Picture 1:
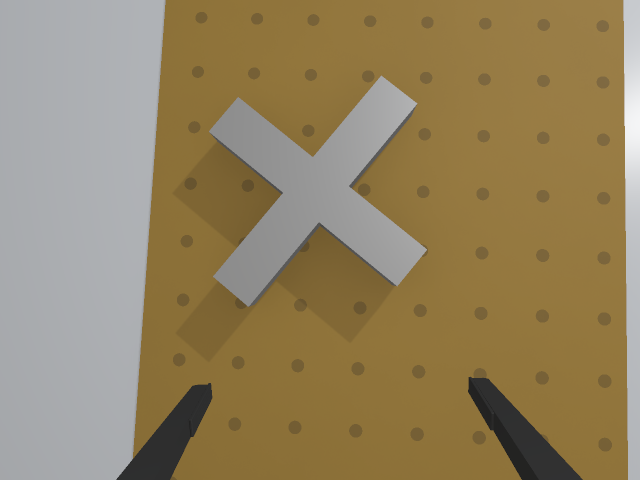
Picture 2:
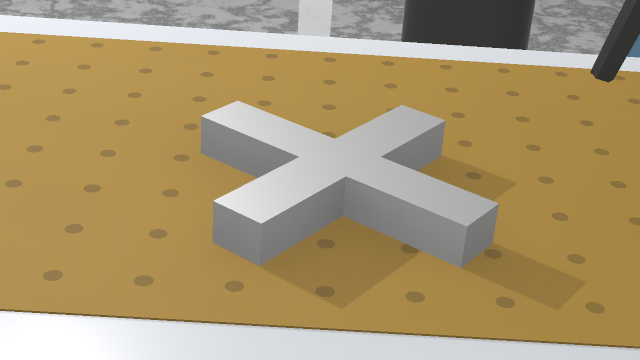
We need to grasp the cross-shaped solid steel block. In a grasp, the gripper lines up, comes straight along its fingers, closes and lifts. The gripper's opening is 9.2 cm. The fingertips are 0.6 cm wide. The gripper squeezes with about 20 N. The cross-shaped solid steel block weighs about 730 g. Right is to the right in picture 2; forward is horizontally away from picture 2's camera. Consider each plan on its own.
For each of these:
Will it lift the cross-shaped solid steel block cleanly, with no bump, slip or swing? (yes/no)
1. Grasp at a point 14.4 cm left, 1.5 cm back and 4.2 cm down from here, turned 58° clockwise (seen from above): no
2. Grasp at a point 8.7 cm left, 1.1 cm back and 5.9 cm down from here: yes
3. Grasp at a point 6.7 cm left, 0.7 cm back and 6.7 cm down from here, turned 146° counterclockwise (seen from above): no
